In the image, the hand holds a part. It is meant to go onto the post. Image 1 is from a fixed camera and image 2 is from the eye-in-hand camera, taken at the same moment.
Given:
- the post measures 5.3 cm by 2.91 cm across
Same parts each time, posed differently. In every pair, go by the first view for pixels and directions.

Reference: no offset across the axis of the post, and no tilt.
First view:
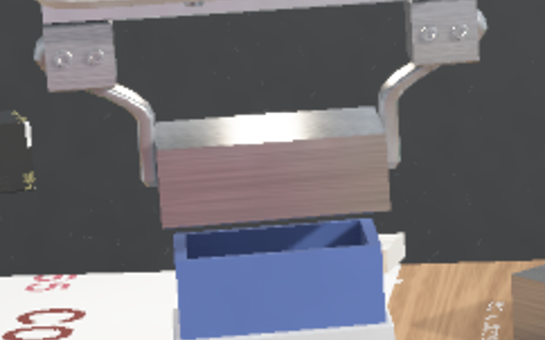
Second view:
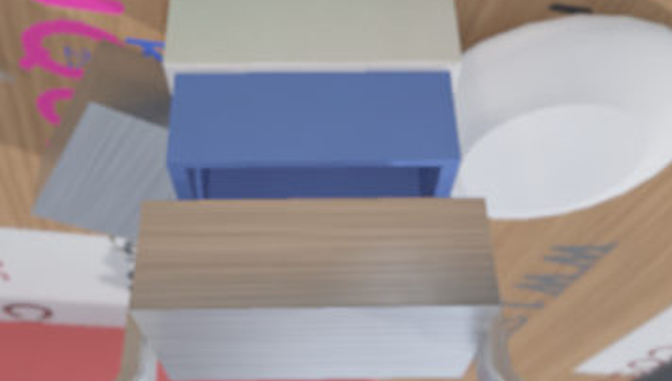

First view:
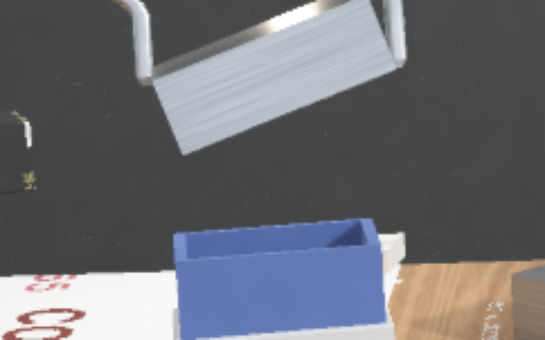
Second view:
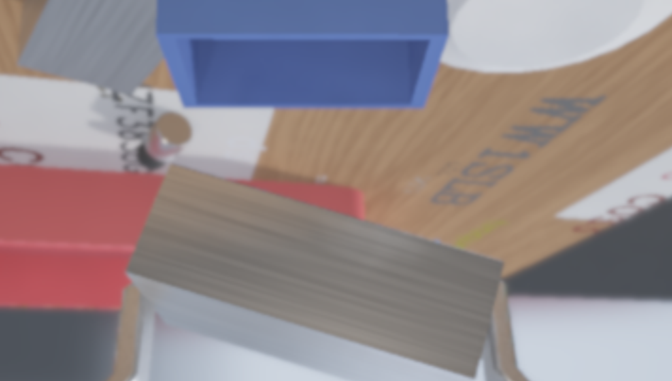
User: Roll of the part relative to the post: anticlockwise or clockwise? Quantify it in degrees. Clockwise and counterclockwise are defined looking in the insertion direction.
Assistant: 1 deg anticlockwise
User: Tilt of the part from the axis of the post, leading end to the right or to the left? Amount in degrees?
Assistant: 18 deg right
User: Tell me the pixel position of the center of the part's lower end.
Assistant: (286, 104)
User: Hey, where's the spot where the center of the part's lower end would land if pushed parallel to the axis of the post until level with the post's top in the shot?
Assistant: (295, 237)
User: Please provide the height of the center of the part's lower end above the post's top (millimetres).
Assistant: 35.8

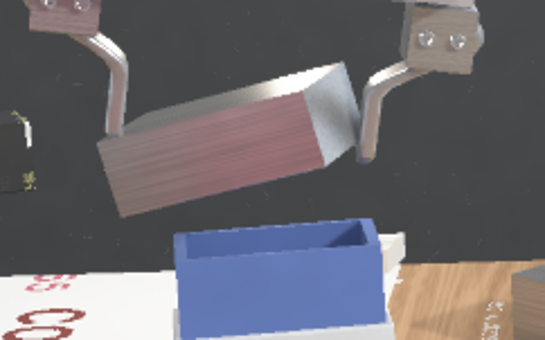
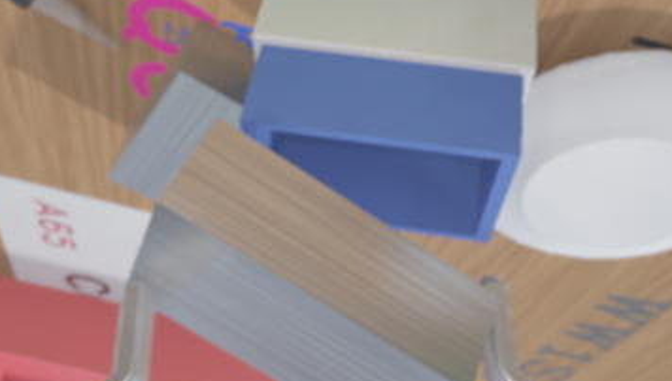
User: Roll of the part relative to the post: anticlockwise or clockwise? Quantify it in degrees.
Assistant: 22 deg clockwise
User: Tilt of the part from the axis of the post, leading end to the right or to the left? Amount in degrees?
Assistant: 13 deg right
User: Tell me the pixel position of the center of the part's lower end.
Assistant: (245, 176)
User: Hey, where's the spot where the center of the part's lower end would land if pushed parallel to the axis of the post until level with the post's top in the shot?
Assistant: (249, 241)
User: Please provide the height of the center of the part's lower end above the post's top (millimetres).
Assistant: 17.6

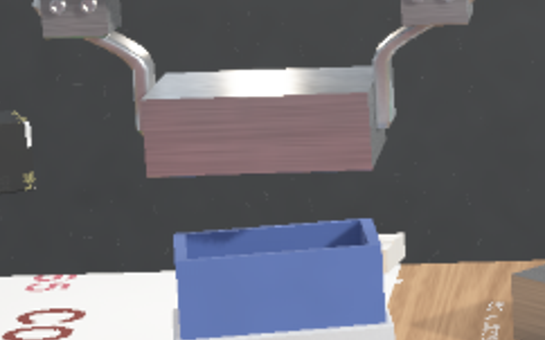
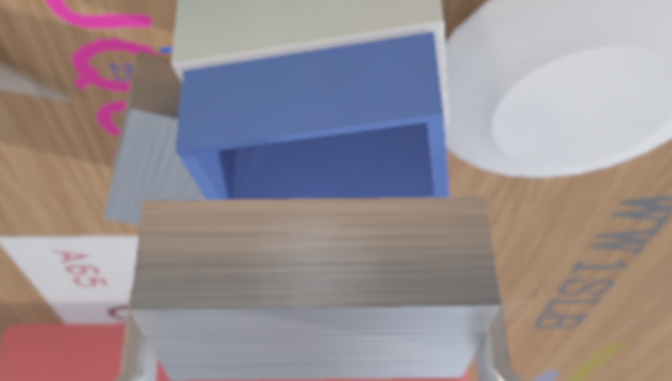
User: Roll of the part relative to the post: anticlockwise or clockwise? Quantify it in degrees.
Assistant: 11 deg clockwise
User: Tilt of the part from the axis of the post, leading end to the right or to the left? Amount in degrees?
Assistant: 0 deg
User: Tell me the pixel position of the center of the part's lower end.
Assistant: (269, 159)
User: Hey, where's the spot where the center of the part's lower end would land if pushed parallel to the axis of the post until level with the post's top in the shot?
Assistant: (274, 234)
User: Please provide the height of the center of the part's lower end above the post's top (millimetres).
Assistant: 20.4

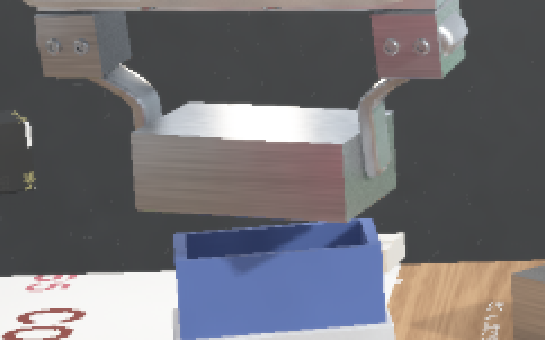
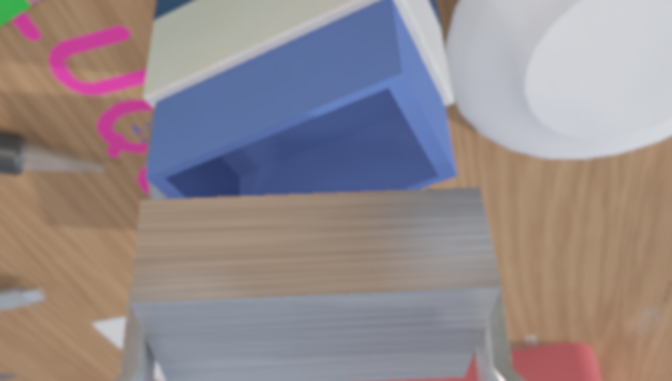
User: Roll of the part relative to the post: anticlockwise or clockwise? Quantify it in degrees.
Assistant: 27 deg clockwise
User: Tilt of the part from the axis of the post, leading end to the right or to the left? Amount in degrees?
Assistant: 0 deg
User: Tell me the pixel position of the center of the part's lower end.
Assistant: (267, 199)
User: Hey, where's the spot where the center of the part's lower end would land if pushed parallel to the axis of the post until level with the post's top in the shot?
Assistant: (270, 246)
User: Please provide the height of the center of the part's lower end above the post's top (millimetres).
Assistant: 12.5
